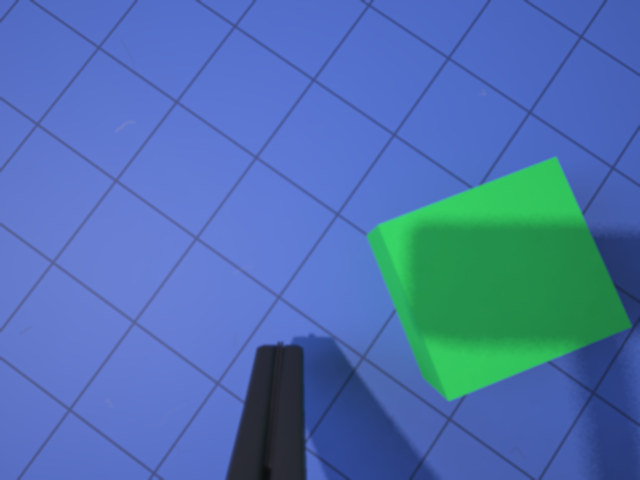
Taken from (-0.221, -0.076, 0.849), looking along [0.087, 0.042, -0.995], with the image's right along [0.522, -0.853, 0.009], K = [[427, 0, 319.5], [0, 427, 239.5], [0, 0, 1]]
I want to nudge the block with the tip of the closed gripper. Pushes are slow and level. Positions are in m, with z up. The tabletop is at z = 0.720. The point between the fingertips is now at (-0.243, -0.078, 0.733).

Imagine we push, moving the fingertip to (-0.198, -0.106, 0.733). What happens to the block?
It slides, and turns clockwise by about 15° (seen from above).

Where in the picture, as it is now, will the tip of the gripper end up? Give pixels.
(454, 266)

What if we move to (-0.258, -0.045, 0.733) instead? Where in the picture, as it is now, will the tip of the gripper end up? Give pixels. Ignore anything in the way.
(145, 342)

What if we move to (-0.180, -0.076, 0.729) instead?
(391, 159)
